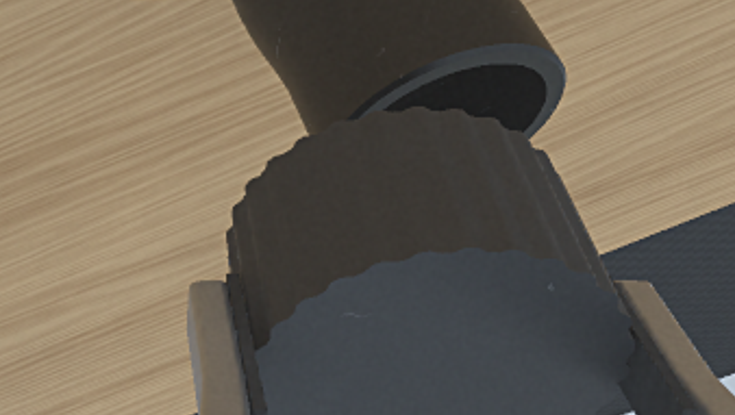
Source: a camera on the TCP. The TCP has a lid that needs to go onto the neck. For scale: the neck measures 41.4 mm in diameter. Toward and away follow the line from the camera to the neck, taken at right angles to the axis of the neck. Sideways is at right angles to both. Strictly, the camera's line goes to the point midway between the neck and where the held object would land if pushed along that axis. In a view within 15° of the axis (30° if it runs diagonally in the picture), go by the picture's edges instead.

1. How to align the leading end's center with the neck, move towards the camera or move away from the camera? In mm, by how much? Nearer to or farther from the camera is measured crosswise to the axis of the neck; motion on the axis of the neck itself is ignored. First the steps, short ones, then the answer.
Leading end at (392, 231), neck at (447, 130)
Gap along the axis ≈ 17.9 mm
Pushed straight on, it lands at (343, 131)
Its miss has a component of 42.4 px towards the camera
Scale that way ≈ 2.97 px/mm
Offset = 42.4 / 2.97 = 14.3 mm
Answer: away, 14.3 mm

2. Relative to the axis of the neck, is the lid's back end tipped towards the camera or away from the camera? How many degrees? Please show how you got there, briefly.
If it were straight, the lid would be seen about 67° from end-on
It's seen about 50° from end-on
Its back end leans 67 - 50 = 17° towards the camera, so its leading end points away from the camera
Answer: towards, 17°

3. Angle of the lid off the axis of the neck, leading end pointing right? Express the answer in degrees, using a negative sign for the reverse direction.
6

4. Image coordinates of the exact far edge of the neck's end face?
(468, 177)

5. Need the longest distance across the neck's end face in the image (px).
250 px

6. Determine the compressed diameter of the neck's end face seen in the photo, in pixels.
112 px

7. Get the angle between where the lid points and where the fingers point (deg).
10°

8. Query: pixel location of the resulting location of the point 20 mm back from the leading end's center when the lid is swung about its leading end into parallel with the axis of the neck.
(456, 361)
